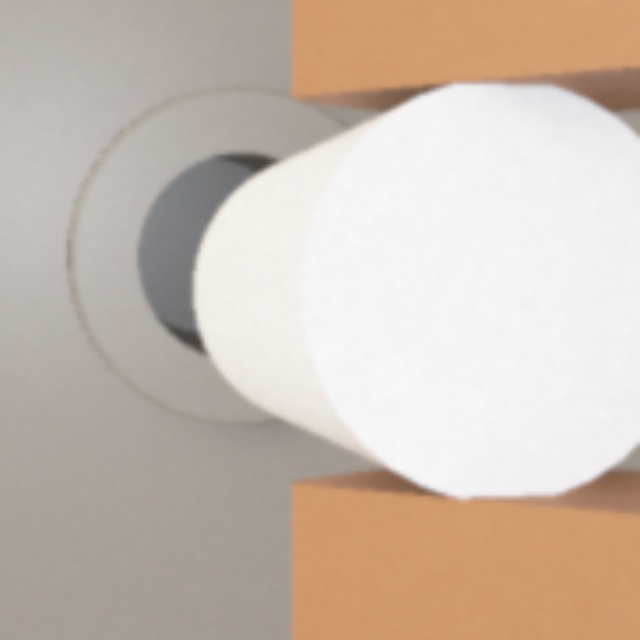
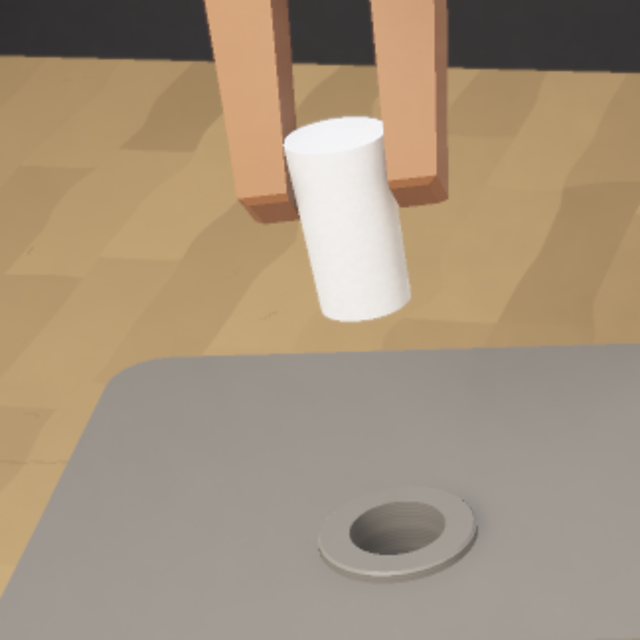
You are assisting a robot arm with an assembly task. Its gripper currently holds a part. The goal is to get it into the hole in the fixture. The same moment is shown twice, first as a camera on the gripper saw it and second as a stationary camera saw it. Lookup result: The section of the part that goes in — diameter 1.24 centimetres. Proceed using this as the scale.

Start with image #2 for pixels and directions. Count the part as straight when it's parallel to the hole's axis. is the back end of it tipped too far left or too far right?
left
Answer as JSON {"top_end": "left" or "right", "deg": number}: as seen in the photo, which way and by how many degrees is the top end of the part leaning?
{"top_end": "left", "deg": 3}
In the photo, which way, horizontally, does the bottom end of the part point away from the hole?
Right
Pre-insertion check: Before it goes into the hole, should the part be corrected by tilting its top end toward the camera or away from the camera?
Its top end should be tilted 5° toward the camera.
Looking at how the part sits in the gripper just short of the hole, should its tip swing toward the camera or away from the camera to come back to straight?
Its tip should swing 5° away from the camera.
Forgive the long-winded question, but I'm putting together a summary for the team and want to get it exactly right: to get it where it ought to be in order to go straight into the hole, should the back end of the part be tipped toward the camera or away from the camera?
Toward
